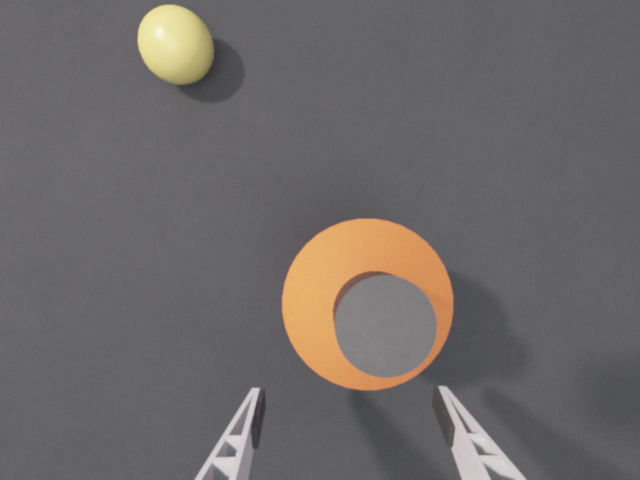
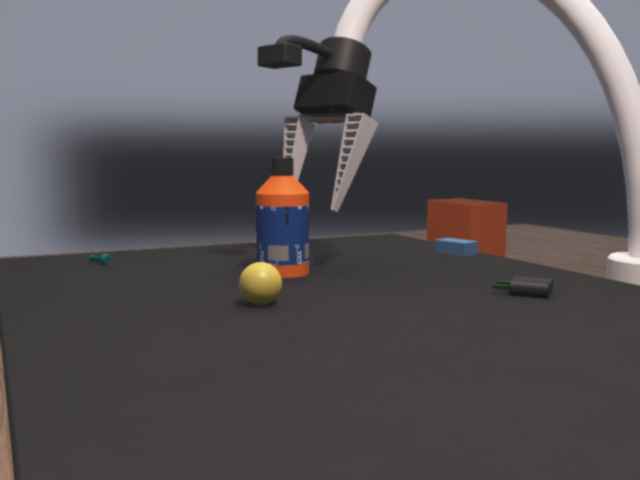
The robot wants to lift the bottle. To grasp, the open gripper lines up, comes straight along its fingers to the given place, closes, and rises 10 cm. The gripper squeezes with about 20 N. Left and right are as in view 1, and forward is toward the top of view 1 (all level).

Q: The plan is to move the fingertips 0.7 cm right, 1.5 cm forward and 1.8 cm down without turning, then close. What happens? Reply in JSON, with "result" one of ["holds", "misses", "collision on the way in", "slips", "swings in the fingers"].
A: {"result": "slips"}

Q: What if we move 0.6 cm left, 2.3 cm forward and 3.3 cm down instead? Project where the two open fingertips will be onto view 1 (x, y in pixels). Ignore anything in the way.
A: (263, 329) and (403, 327)

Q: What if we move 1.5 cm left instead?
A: (231, 397) and (398, 395)
